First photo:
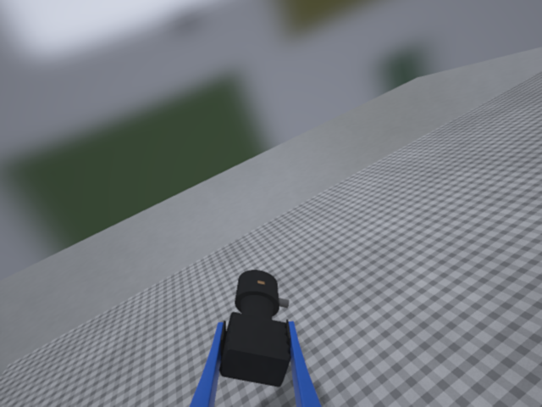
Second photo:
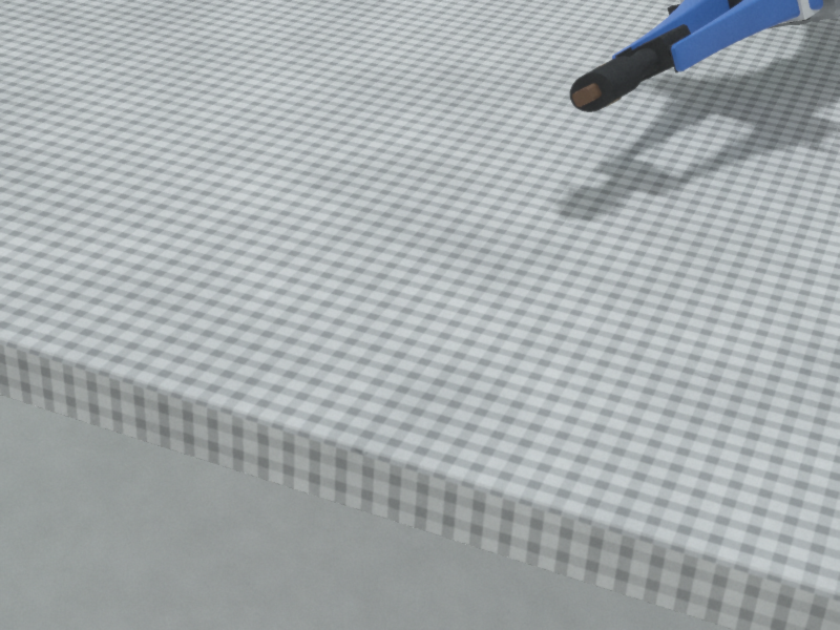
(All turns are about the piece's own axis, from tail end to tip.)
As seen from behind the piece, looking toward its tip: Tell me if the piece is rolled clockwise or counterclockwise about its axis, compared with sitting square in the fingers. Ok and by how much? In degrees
clockwise, 14°

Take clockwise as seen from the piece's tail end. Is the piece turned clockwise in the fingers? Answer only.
yes

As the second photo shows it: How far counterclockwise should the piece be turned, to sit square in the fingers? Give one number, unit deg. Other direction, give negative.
-14
